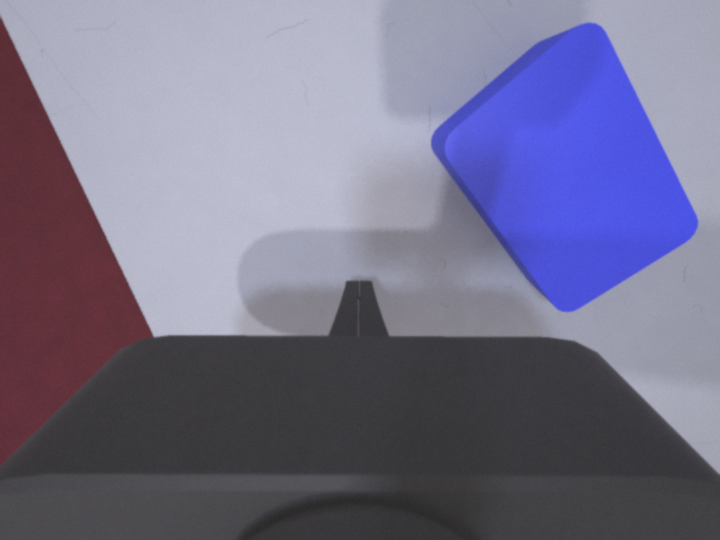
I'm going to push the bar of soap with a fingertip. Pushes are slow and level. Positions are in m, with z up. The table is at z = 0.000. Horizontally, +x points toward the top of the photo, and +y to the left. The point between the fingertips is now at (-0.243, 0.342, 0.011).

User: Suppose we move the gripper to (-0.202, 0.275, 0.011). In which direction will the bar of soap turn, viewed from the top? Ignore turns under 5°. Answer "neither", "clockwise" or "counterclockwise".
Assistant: neither

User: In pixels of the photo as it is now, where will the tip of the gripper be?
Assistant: (541, 196)
